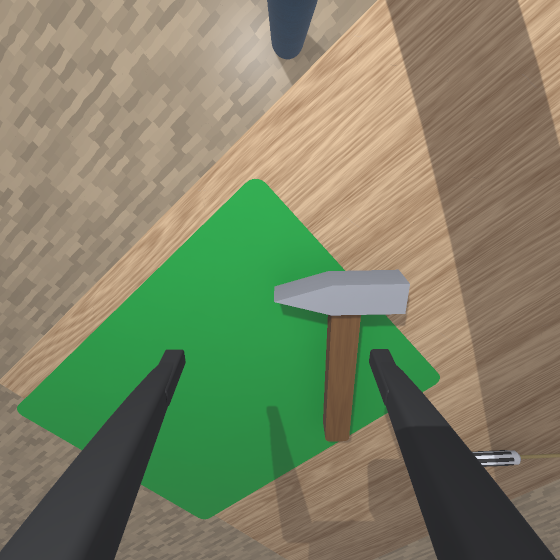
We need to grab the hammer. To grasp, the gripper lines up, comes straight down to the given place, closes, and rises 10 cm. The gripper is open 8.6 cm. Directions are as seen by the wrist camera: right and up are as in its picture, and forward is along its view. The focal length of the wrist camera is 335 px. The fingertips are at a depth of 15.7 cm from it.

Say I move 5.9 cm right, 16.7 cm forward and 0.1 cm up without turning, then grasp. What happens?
It's held firmly, and lifts cleanly.

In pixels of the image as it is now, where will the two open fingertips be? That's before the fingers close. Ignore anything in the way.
(295, 316) and (384, 316)

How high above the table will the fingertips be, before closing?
0.2 cm

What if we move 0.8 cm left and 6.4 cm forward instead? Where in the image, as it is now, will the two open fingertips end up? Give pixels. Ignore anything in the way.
(200, 334) and (330, 334)

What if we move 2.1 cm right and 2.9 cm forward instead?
(238, 344) and (393, 344)

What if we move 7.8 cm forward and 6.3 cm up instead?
(216, 240) and (339, 240)

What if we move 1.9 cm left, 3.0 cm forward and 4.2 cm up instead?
(166, 269) and (320, 269)

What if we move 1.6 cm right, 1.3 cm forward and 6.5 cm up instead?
(223, 222) and (393, 222)

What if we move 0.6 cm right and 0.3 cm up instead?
(197, 349) and (381, 349)

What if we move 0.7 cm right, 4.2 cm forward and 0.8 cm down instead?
(217, 353) and (362, 353)

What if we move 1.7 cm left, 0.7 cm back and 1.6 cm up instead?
(141, 323) and (334, 323)
